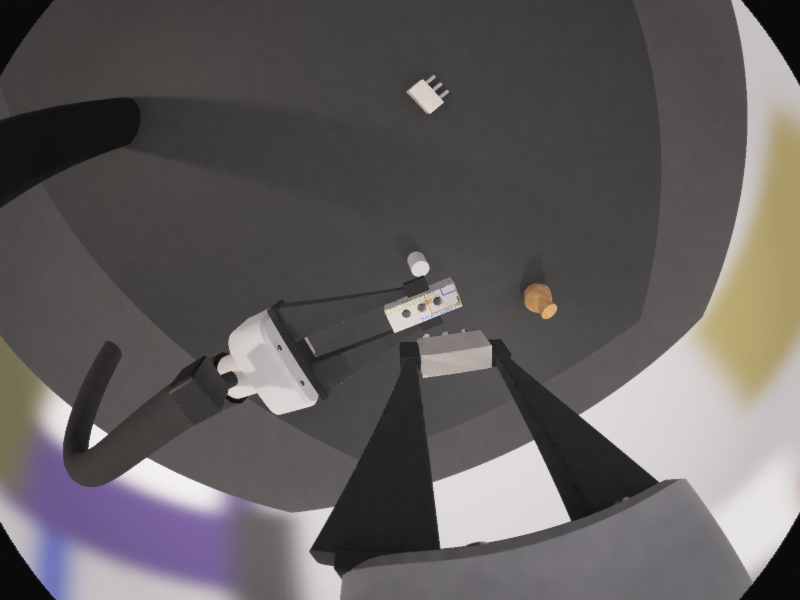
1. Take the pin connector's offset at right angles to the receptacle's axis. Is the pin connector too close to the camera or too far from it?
Too far
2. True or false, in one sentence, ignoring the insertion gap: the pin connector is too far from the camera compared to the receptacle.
True, it is too far from the camera.
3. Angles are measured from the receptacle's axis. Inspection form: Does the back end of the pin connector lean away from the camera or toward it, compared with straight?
The back end leans 4° toward the camera.
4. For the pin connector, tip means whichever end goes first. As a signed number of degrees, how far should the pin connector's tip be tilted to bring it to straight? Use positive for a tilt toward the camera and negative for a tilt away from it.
+4°
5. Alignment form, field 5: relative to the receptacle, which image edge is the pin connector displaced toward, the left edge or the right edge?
Right edge
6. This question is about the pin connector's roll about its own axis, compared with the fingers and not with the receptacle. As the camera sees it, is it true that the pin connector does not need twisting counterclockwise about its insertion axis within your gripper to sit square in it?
Yes
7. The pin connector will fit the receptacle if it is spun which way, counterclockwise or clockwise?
counterclockwise
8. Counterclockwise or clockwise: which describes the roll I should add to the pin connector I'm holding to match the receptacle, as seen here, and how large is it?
Counterclockwise, 16°.
